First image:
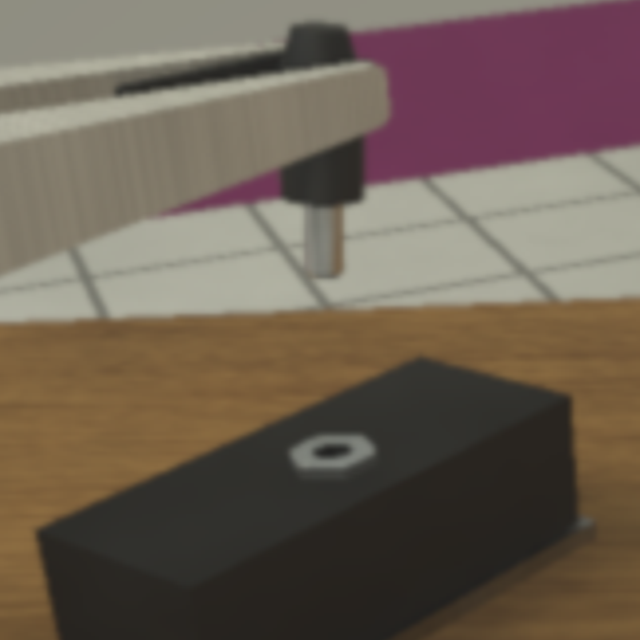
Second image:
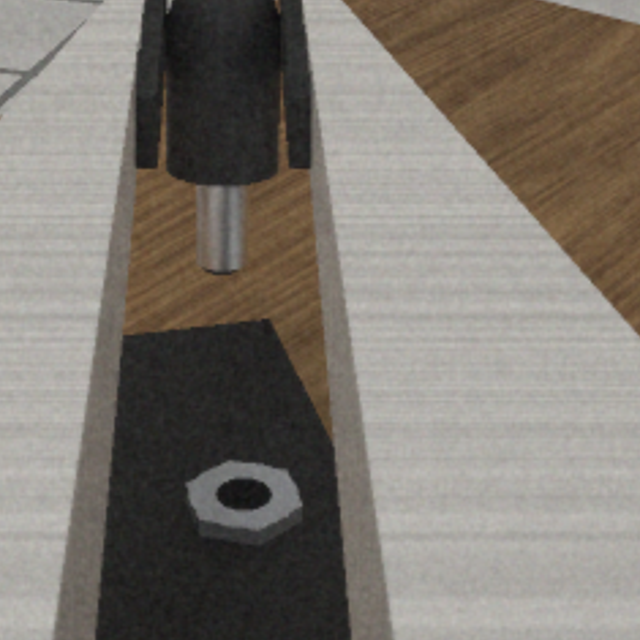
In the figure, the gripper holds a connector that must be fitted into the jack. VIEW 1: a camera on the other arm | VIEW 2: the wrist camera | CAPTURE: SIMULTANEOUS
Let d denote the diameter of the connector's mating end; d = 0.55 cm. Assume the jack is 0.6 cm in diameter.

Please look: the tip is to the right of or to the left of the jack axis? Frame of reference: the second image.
left

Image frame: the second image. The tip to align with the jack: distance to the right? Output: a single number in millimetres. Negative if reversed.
+2

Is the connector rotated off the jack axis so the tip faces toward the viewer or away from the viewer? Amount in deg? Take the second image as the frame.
toward, 6°

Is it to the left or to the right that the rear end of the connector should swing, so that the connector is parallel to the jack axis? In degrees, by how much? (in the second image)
0°

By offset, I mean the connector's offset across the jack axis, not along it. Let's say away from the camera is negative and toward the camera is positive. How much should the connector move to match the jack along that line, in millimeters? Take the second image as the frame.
+4 mm

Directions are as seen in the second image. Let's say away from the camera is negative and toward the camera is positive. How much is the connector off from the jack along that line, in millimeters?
-4 mm

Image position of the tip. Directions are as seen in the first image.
(325,276)

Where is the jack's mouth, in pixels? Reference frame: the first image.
(332,451)

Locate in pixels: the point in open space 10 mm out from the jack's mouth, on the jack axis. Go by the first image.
(323,386)

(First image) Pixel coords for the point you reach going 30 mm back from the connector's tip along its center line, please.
(319,54)

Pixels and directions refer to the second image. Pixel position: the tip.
(221,268)

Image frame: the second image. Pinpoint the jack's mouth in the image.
(243,494)

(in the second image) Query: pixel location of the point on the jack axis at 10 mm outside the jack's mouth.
(244,412)

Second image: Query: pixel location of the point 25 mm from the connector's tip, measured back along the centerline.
(223,36)

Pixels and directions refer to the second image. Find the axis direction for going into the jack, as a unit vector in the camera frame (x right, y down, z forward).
[0.00, 0.95, 0.30]

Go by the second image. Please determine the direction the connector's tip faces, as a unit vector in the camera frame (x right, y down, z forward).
[-0.01, 0.98, 0.19]

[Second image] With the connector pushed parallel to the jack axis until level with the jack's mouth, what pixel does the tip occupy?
(222,473)

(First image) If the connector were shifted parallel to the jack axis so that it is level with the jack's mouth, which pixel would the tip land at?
(345,439)

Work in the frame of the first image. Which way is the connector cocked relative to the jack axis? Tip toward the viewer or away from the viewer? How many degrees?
toward, 3°

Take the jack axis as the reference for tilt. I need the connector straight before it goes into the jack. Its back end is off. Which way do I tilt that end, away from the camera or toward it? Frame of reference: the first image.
Toward the camera.
